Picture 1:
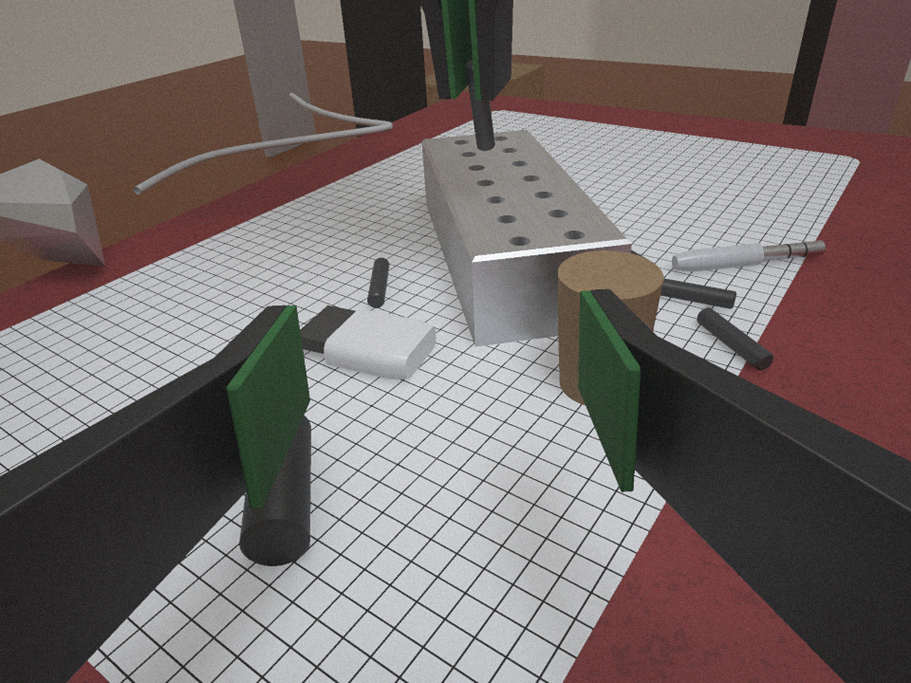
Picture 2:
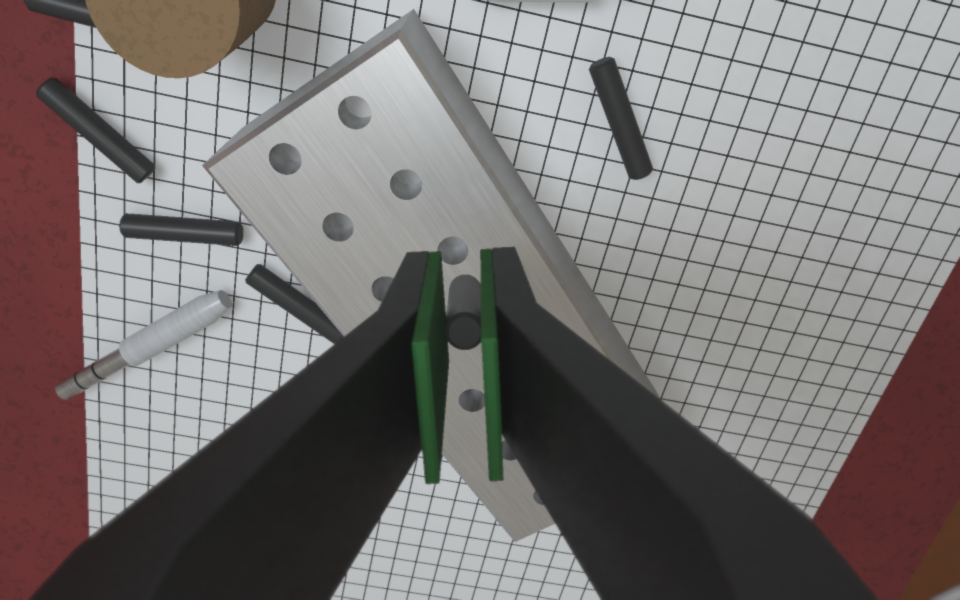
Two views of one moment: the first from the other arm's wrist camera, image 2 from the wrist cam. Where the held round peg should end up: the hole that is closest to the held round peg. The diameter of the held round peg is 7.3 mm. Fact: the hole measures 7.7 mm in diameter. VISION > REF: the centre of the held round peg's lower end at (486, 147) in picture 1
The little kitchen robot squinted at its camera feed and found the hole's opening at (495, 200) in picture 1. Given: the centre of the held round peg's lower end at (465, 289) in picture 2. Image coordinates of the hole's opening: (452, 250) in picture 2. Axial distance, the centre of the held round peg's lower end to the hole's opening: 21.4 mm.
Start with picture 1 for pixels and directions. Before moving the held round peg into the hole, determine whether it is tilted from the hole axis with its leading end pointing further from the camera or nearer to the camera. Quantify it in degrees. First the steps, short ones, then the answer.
Leading end at (486, 147)
10 mm back along its center line: (483, 123)
If it were straight, that would be at (485, 121)
The difference has a component of 1.6 px nearer to the camera
At about 0.73 px/mm, that's 1.6 / 0.73 = 2.2 mm
Its tail end leans asin(2.2 / 10) = 13° that way, so its leading end points further from the camera
So: further, 13°
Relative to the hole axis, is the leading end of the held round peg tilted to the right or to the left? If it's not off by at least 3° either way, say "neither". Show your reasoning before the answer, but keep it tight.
Leading end at (486, 147)
10 mm back along its center line: (483, 123)
If it were straight, that would be at (485, 121)
The difference has a component of 2.6 px to the left
At about 2.61 px/mm, that's 2.6 / 2.61 = 1.0 mm
Its tail end leans asin(1.0 / 10) = 6° that way, so its leading end points to the right
So: right
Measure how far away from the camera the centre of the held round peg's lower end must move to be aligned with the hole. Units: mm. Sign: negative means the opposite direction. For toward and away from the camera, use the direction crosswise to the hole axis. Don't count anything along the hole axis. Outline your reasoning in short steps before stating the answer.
Picture 1: leading end at (486, 147), hole at (495, 200)
Picture 2: leading end at (465, 289), hole at (452, 250)
Let g be the gap along the axis, d the offset away from picture 1's camera, and s the offset to the right in picture 1
s ≈ -3.4 mm
In picture 1 it looks 20.3 mm out along the axis: 0.93 g + 0.37 d = 20.3
In picture 2 it looks 8.3 mm out along the axis: 0.41 g + 0.82 d + 0.4 s = 8.3
Solving: g = 21.4 mm, d = 1.1 mm
So: -1.1
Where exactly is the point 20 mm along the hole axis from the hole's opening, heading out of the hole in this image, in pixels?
(494, 151)
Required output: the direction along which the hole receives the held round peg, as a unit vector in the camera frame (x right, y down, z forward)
[0.04, 0.83, 0.55]
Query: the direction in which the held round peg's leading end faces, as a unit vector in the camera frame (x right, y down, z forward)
[0.15, 0.69, 0.71]
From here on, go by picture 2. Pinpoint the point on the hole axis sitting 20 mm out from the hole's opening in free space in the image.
(449, 287)
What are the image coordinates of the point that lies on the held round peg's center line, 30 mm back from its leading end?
(464, 326)
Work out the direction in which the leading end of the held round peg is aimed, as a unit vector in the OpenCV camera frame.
[-0.02, -0.24, 0.97]
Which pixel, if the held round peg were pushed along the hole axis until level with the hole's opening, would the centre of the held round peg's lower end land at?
(467, 250)
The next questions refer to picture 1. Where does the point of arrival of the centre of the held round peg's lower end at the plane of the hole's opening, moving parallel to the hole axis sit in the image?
(487, 199)
